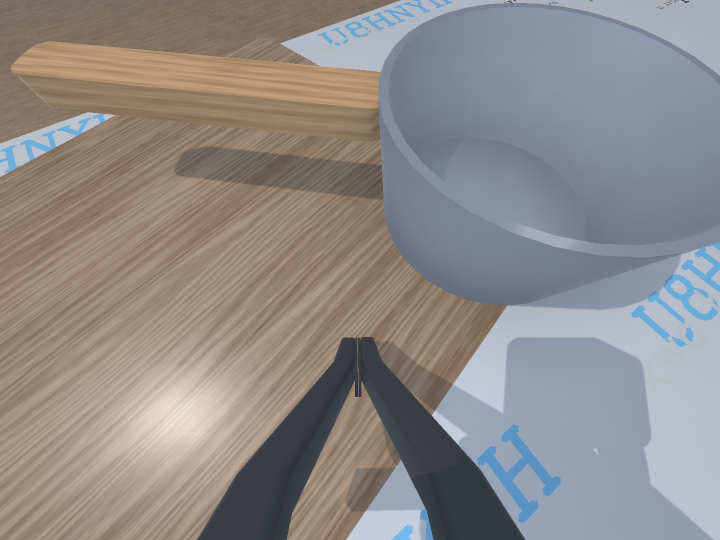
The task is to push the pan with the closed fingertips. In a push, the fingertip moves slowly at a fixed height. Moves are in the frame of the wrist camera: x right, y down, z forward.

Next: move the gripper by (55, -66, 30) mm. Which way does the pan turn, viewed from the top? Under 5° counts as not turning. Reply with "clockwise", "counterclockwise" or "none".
none
